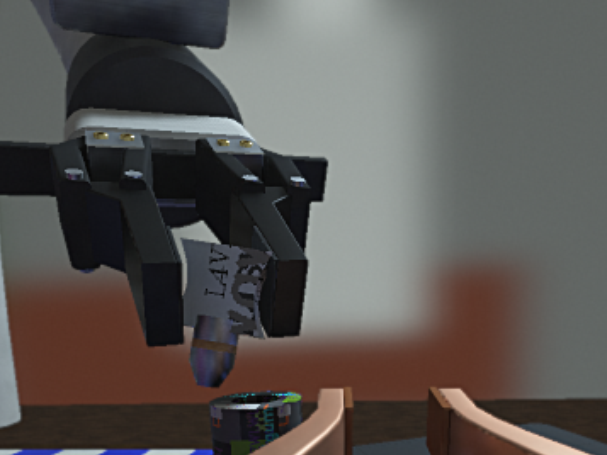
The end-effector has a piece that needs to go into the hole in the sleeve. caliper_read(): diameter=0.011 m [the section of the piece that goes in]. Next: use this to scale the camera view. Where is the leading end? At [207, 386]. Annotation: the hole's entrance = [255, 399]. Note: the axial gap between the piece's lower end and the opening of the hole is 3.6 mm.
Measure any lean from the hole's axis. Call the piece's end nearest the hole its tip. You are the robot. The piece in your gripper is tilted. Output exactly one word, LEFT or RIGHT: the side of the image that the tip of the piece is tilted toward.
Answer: LEFT

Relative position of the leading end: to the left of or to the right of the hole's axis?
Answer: left

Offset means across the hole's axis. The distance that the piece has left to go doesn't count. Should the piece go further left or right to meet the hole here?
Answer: right

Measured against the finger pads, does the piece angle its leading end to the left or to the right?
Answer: left

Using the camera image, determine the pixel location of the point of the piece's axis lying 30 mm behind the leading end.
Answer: [227, 266]

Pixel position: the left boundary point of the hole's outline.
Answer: [231, 401]

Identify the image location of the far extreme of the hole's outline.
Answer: [254, 395]

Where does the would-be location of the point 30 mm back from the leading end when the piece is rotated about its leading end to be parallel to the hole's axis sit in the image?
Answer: [197, 262]

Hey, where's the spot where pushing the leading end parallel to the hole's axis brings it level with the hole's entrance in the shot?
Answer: [209, 400]
